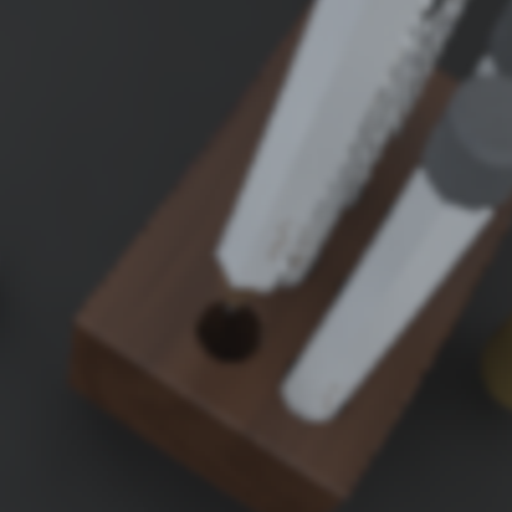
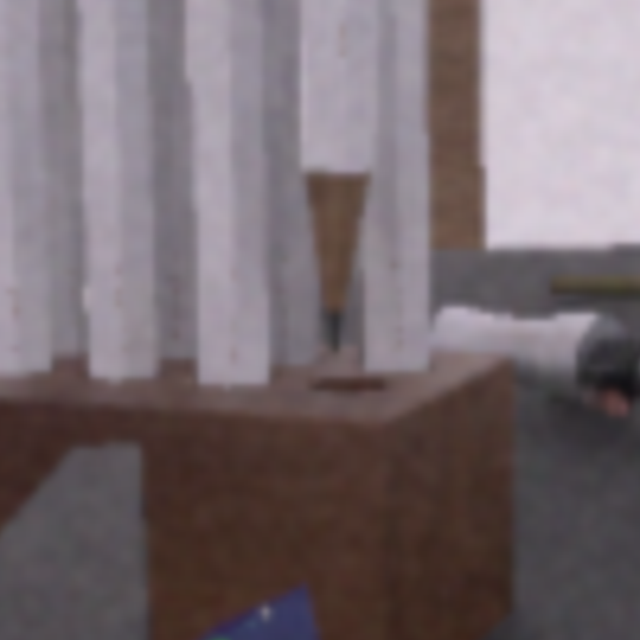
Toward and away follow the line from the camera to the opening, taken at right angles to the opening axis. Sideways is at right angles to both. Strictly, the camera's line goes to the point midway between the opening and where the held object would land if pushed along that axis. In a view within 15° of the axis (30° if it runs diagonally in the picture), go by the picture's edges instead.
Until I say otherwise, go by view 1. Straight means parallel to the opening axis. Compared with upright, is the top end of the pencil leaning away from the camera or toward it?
toward

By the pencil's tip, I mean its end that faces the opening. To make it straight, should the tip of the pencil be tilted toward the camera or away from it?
The tip should be tilted 2° toward the camera.

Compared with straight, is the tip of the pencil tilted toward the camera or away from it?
The tip is tilted 2° away from the camera.

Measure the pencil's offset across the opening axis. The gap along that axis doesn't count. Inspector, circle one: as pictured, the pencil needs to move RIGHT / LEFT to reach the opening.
Right

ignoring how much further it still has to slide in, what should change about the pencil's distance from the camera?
make it closer

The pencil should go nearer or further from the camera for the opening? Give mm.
Nearer, 1.6 mm.
